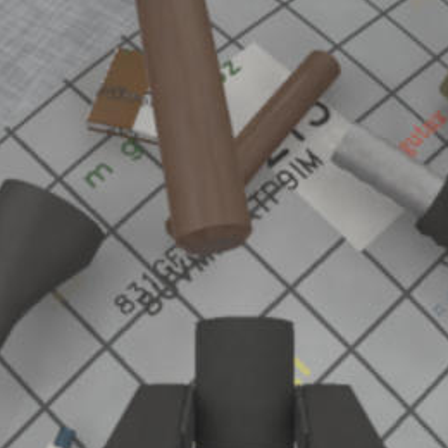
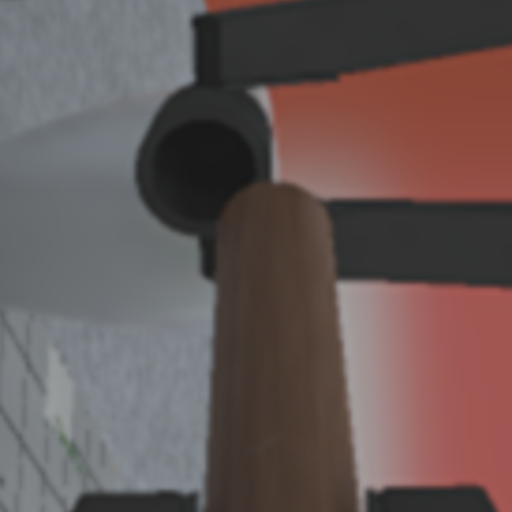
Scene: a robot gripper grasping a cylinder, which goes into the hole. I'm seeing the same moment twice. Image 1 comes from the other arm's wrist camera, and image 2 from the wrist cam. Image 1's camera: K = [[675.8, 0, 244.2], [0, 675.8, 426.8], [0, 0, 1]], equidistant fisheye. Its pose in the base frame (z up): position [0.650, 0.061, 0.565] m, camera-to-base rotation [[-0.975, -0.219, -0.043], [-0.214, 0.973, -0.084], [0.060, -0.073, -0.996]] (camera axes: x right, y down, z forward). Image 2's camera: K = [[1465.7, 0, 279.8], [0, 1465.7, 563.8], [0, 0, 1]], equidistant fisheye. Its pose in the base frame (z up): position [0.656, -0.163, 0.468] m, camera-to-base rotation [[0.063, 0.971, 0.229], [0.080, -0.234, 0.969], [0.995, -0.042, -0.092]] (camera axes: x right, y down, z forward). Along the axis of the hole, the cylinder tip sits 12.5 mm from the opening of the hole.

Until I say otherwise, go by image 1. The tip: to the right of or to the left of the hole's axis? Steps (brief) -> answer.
Tip at (215, 246), hole at (244, 324)
Gap along the axis ≈ 12.5 mm
Pushed straight in, it lands at (215, 316)
Its miss has a component of 29.4 px left
Scale that way ≈ 5.58 px/mm
Offset = 29.4 / 5.58 = 5.3 mm
So: Left
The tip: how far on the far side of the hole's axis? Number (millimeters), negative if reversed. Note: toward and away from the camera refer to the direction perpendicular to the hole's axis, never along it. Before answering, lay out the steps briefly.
Tip at (215, 246), hole at (244, 324)
Gap along the axis ≈ 12.5 mm
Pushed straight in, it lands at (215, 316)
Its miss has a component of 8.0 px to the near side
Scale that way ≈ 0.89 px/mm
Offset = 8.0 / 0.89 = 9.0 mm
So: -9.0
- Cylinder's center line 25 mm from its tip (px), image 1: (192, 121)
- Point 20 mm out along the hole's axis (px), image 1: (244, 221)
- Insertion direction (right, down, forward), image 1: [0.00, 1.00, 0.00]
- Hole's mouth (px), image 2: (203, 171)
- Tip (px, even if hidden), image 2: (274, 227)
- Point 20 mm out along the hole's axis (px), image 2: (196, 201)
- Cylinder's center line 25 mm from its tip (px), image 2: (276, 315)
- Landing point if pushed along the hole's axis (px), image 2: (273, 206)
